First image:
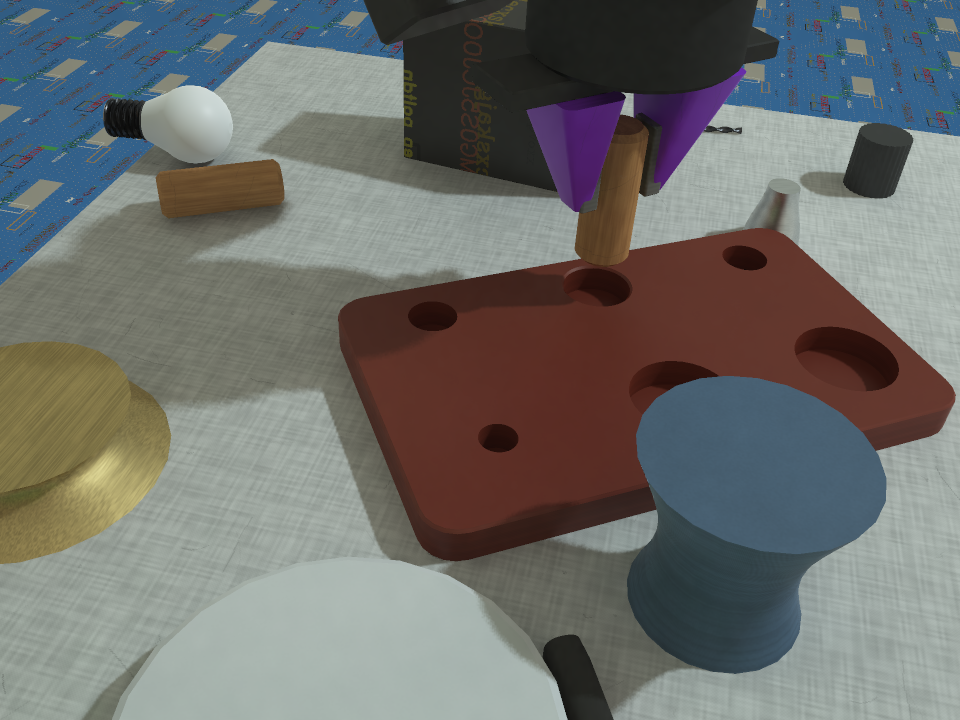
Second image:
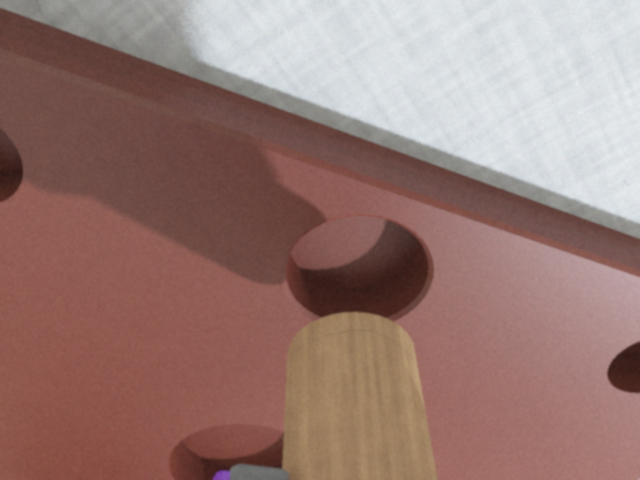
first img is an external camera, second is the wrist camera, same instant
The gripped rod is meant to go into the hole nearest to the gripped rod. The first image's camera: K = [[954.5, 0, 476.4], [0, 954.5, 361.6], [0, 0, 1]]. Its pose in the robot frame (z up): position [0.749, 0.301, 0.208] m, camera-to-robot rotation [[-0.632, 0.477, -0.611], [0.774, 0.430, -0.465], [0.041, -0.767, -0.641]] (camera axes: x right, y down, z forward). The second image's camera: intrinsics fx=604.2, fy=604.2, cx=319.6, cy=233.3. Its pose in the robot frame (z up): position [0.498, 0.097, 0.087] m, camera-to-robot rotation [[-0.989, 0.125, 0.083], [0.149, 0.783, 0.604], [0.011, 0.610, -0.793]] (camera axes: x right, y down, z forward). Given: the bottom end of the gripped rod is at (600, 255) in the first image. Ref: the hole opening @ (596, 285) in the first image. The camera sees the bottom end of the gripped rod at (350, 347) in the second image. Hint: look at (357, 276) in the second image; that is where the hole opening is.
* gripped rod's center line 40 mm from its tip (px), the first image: (616, 149)
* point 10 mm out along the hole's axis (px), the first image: (600, 262)
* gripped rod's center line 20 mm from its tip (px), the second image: (358, 471)
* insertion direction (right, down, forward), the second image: [-0.01, -0.61, 0.79]
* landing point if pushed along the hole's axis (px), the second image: (345, 282)
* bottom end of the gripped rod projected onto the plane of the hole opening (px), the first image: (595, 288)

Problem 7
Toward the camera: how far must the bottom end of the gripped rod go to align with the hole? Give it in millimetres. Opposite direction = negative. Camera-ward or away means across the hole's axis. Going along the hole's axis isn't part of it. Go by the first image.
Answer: -2

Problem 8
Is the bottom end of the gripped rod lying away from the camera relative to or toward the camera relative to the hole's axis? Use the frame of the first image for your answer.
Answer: toward
